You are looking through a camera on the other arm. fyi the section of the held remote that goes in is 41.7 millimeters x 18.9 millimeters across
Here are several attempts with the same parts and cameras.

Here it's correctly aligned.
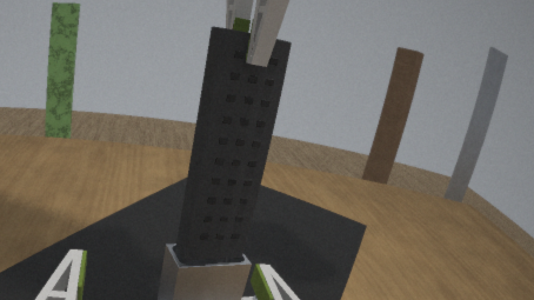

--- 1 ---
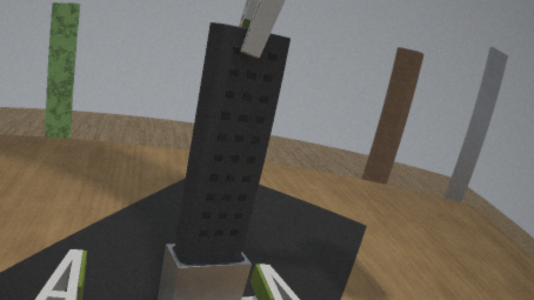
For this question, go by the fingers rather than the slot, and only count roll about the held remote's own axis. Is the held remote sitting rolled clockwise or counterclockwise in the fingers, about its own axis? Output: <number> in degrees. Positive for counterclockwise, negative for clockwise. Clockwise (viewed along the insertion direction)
15
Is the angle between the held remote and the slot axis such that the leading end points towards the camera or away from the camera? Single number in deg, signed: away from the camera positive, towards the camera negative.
0

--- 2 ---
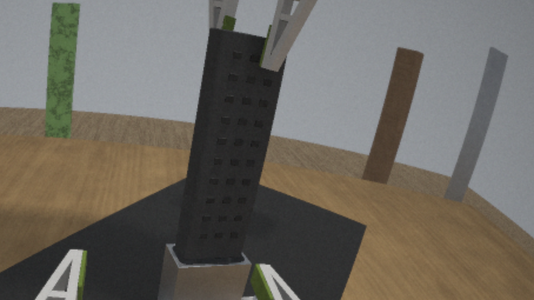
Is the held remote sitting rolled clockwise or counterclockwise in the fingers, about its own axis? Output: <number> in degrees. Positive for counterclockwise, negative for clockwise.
-30
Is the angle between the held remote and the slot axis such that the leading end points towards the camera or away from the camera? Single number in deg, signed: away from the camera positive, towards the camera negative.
0

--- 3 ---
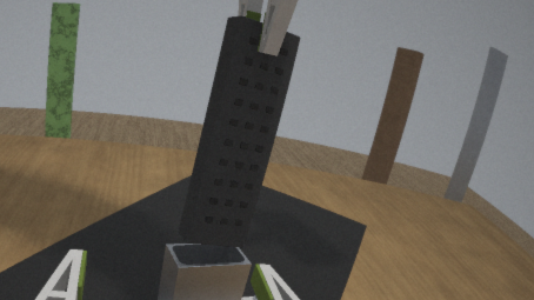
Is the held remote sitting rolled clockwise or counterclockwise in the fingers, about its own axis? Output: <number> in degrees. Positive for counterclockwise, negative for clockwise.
0
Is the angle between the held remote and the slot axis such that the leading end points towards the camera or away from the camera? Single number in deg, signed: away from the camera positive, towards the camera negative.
-8

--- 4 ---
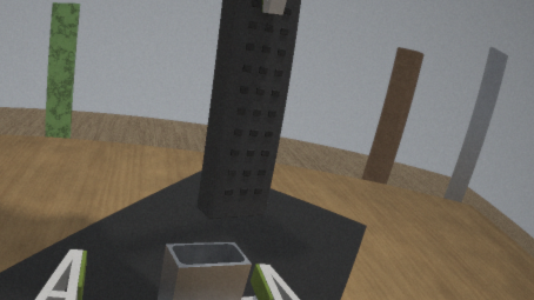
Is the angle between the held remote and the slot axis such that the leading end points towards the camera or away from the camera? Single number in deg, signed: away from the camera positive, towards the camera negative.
-1

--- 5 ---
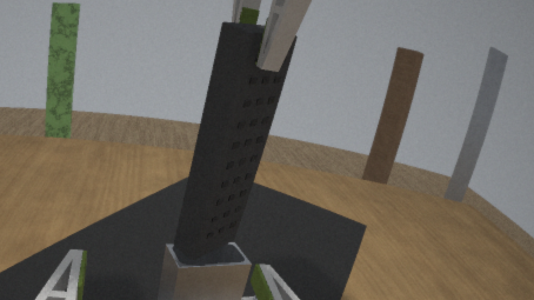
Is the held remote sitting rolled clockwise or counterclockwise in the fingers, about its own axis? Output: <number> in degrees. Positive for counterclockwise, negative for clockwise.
26
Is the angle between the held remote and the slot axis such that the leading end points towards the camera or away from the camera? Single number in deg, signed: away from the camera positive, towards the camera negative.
9

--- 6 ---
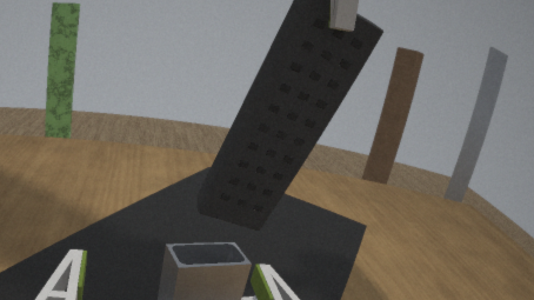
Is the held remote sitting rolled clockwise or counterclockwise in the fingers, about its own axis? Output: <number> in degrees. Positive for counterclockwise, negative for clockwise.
3
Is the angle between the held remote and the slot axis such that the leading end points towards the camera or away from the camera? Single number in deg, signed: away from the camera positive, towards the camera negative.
12

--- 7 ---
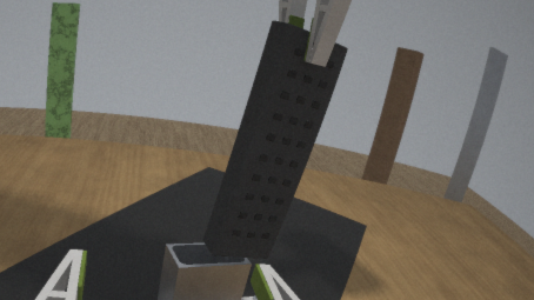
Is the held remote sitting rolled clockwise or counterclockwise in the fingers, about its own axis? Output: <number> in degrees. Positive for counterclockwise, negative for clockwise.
0
